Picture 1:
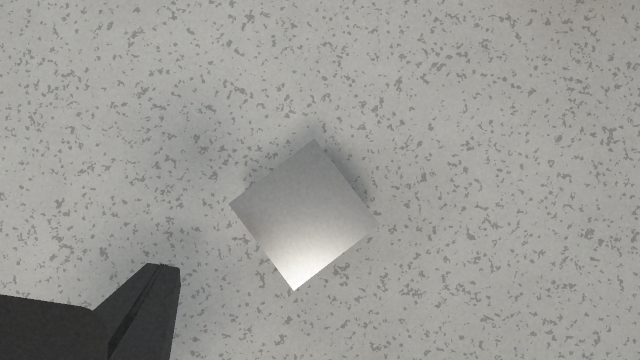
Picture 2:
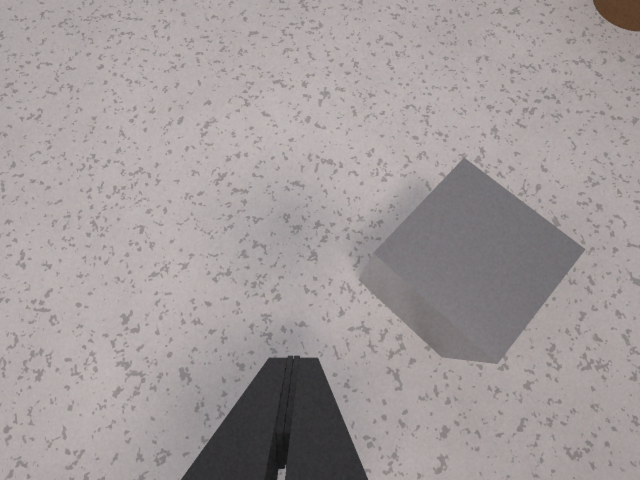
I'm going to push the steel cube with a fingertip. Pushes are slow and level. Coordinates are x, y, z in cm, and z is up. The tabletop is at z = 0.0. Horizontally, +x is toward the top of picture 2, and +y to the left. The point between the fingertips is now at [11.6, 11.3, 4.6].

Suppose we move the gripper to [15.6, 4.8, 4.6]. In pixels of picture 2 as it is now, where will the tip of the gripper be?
[464, 259]

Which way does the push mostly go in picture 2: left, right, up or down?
right

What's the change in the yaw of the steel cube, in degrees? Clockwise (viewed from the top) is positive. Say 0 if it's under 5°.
0

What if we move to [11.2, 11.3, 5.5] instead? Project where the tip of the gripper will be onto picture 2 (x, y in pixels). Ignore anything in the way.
[291, 385]

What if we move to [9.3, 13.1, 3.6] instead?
[245, 438]

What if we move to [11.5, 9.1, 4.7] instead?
[355, 372]

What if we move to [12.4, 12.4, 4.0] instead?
[267, 346]

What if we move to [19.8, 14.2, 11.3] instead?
[154, 16]
